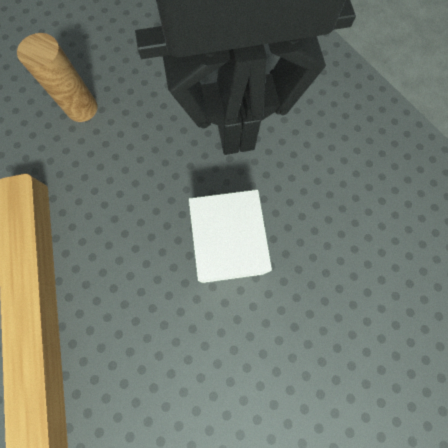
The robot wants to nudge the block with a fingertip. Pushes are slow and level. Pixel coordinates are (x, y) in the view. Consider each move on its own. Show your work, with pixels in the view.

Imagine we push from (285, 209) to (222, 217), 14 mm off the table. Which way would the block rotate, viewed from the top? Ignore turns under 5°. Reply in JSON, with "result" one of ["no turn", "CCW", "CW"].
Center of mass: (228, 239)
Looking along the push, its line passes 15 mm right of the center of mass.
Pushing on the right turns it counterclockwise.
Answer: {"result": "CCW"}

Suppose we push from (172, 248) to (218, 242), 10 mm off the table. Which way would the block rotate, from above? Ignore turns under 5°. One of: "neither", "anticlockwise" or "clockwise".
Center of mass: (228, 239)
The line of the push goes through the center of mass.
That leaves almost no lever to turn it.
Answer: neither

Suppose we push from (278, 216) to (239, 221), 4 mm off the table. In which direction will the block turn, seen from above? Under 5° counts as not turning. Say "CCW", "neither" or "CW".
Center of mass: (228, 239)
Looking along the push, its line passes 13 mm right of the center of mass.
Pushing on the right turns it counterclockwise.
Answer: CCW

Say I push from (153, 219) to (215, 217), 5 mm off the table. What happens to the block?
Center of mass: (228, 239)
Looking along the push, its line passes 17 mm left of the center of mass.
Pushing on the left turns it clockwise.
Answer: It slides, and turns clockwise by about 35° (seen from above).

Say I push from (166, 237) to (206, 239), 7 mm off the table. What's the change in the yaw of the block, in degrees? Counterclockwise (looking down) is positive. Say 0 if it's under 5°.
Center of mass: (228, 239)
Looking along the push, its line passes 1 mm left of the center of mass.
That leaves almost no lever to turn it.
Answer: 0
